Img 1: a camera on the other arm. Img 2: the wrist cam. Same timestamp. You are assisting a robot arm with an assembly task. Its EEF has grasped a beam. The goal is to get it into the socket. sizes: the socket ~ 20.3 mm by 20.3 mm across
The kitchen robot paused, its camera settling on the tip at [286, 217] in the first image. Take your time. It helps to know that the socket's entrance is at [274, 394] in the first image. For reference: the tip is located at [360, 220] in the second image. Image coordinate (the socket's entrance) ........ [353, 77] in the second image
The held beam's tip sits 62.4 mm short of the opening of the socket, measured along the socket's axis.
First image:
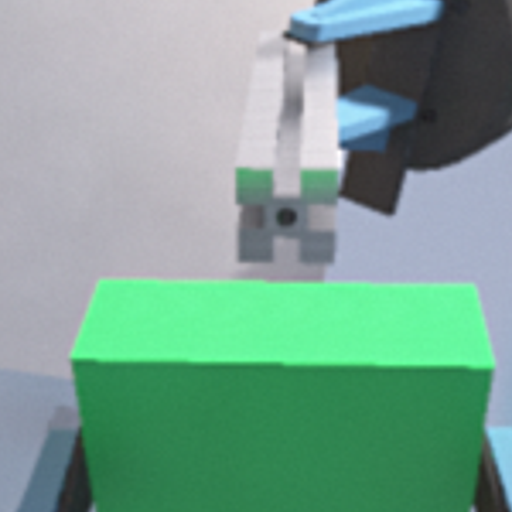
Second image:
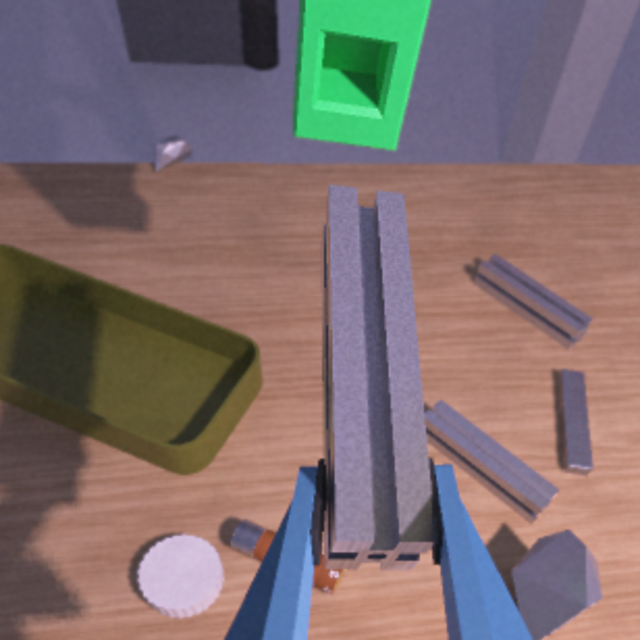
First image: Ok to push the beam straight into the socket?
Yes. It's lined up and straight, so slide it straight in.
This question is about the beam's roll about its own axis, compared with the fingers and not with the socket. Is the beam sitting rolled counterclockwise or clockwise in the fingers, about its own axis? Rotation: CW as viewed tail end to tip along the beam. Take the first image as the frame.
Clockwise
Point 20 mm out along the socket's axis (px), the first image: [278, 326]
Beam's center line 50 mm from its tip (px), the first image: [292, 129]
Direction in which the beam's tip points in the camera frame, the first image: [-0.03, 0.63, -0.77]
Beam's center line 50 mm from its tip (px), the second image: [368, 371]
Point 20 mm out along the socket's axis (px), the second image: [355, 118]
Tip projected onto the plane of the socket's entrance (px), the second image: [353, 77]
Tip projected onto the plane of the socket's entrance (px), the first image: [273, 393]
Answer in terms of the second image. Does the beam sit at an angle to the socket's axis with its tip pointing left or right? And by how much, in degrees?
0°
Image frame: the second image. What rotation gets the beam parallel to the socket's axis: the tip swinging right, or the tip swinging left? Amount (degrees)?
0°
